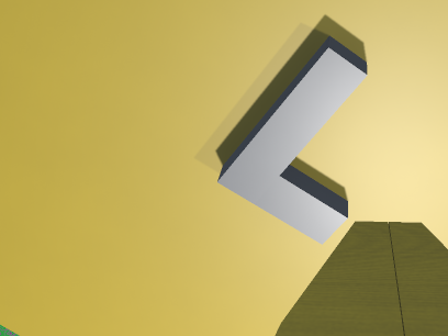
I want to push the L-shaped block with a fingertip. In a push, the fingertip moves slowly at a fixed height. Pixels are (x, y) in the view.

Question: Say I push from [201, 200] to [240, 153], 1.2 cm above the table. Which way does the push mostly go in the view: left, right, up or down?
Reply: up

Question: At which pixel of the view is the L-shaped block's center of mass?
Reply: [294, 149]

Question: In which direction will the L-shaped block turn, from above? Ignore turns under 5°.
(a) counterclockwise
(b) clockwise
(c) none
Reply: b
